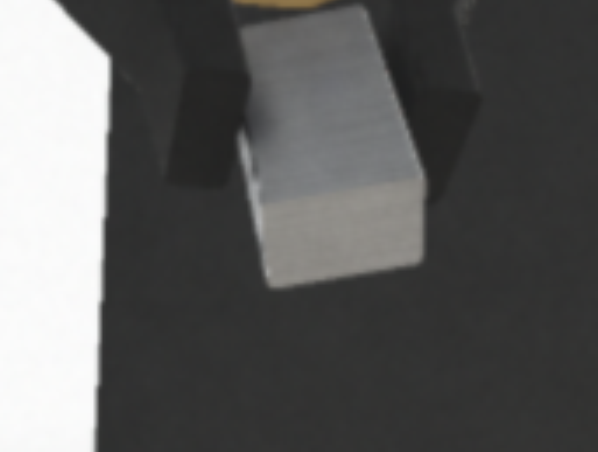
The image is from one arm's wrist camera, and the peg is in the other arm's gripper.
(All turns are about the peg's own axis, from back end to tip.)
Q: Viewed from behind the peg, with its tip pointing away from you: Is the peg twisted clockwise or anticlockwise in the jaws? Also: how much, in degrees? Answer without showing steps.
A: Clockwise, 17.6 degrees
